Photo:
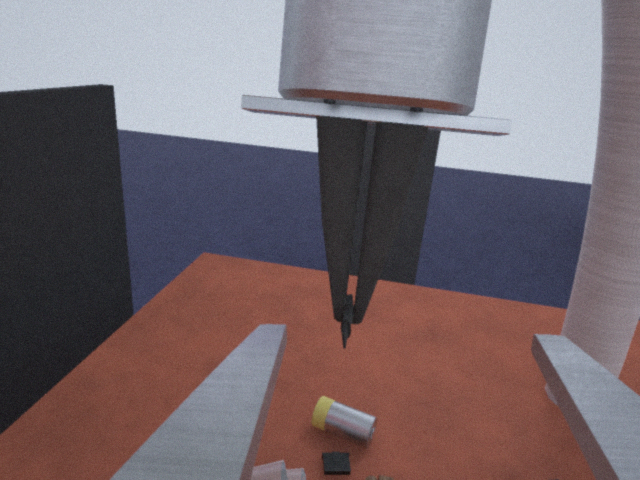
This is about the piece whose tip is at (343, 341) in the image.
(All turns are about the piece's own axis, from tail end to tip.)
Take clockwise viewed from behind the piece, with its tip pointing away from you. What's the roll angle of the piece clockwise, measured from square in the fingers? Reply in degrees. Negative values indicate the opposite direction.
12.2
